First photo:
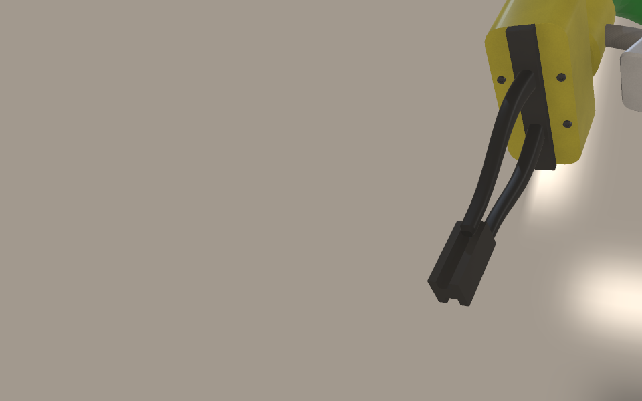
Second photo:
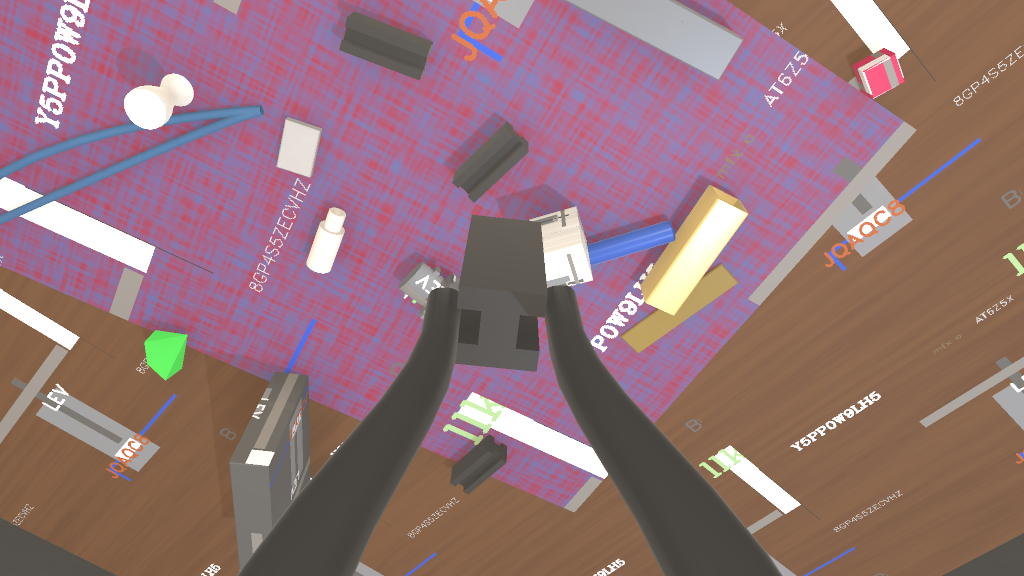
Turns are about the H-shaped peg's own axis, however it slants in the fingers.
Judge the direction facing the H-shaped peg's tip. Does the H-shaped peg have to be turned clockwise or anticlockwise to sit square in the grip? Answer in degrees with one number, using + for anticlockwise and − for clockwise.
-7
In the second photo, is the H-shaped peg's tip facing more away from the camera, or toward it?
Away
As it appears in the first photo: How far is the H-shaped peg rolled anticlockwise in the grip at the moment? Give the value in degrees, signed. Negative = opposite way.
7
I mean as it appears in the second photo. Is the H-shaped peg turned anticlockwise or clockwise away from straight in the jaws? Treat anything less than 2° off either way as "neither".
Clockwise
